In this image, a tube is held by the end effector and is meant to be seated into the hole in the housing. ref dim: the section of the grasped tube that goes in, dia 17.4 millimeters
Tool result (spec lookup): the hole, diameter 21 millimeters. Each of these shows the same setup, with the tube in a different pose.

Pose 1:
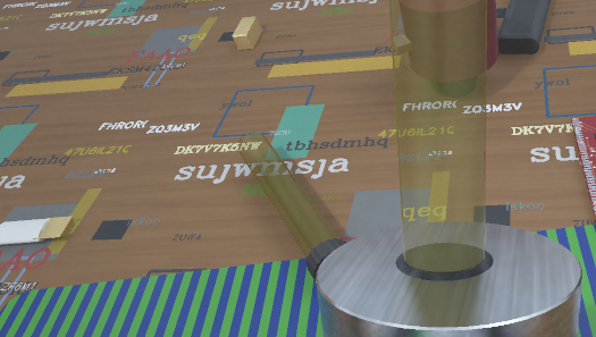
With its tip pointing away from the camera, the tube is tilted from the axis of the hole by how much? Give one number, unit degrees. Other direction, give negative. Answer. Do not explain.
0

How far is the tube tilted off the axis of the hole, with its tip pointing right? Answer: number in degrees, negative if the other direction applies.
0

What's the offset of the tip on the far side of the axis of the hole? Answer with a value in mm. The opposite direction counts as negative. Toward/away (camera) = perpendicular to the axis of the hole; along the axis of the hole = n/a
0.0
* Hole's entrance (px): (444, 260)
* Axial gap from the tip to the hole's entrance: 0.2 mm

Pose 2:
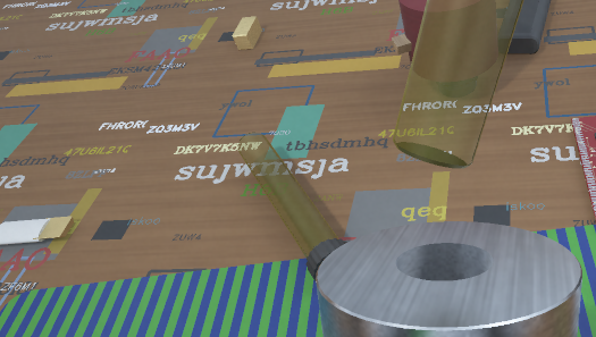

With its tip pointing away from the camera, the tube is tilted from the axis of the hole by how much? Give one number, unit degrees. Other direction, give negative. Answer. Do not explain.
1

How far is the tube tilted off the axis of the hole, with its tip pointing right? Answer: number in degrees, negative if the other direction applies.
-18

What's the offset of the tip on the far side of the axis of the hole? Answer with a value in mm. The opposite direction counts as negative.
6.2
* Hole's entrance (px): (444, 260)
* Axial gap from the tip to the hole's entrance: 21.4 mm

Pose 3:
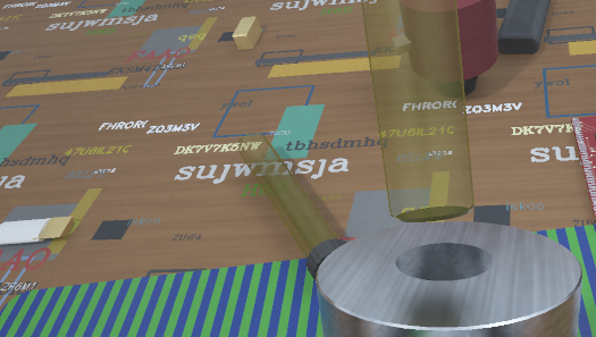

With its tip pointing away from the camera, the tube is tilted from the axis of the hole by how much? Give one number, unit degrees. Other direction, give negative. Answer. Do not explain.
-7

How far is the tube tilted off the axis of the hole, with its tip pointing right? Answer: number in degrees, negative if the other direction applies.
5

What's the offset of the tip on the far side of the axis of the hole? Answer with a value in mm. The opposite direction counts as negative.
-1.3
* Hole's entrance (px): (444, 260)
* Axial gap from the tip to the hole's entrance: 11.0 mm

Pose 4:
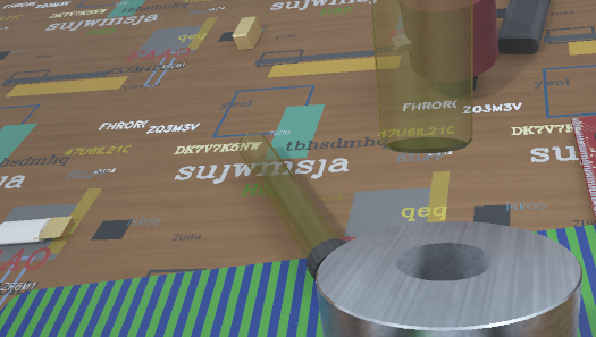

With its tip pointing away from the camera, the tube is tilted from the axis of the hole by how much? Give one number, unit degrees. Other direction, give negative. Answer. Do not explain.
0

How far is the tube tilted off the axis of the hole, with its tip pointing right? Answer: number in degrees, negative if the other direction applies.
0

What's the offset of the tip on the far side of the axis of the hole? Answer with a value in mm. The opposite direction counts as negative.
-4.0
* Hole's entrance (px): (444, 260)
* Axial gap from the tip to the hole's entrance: 25.5 mm

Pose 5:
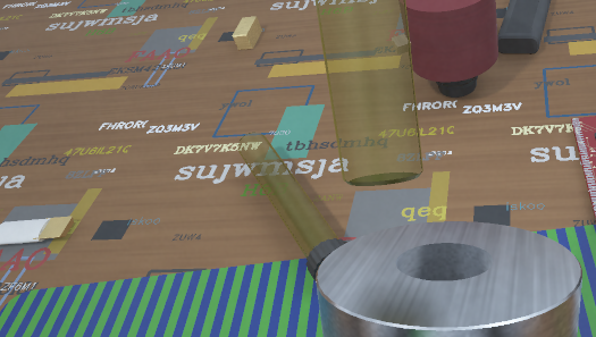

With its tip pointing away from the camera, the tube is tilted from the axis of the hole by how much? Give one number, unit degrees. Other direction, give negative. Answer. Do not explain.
-5

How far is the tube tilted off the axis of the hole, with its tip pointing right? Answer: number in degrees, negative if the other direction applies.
4

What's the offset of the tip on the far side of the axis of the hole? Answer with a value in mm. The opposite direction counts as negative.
8.8
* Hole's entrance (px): (444, 260)
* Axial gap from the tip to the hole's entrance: 16.1 mm

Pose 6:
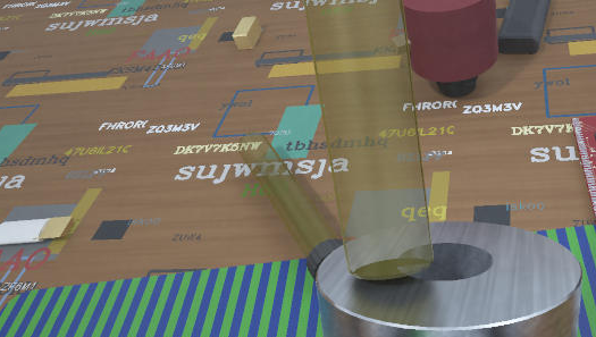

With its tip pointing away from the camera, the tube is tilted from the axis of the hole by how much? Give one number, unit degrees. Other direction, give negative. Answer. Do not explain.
-9

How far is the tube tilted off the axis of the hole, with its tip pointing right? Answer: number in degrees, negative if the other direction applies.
4

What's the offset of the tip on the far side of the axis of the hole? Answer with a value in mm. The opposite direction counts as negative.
-6.4
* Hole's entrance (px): (444, 260)
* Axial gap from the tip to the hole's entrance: 1.5 mm

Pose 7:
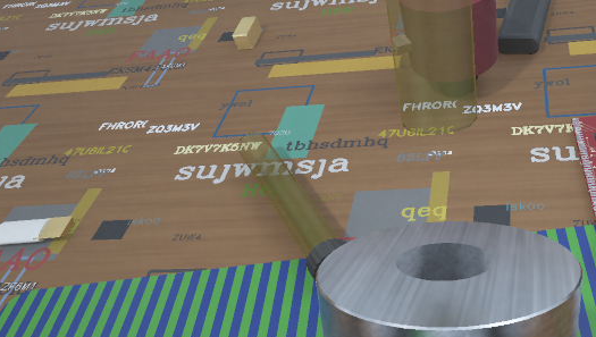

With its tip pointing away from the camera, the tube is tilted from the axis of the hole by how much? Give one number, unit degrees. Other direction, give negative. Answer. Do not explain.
8

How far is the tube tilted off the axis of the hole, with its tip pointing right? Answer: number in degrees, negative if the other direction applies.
4

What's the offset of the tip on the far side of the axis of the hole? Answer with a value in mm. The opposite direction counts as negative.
19.7
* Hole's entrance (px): (444, 260)
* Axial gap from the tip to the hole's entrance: 25.8 mm

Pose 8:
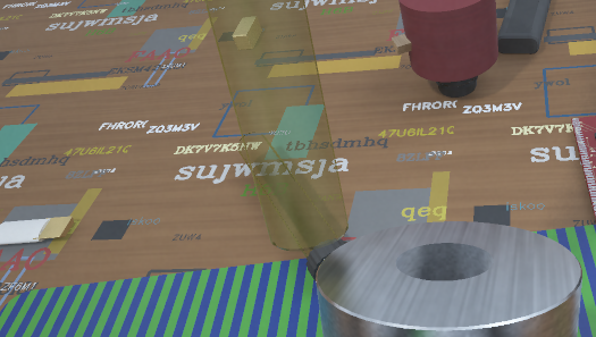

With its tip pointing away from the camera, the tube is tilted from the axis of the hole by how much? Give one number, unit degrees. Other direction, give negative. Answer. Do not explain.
3

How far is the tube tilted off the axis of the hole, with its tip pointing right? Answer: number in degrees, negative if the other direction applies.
5

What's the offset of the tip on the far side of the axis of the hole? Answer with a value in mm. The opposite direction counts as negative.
11.6
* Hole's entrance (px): (444, 260)
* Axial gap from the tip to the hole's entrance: 3.5 mm
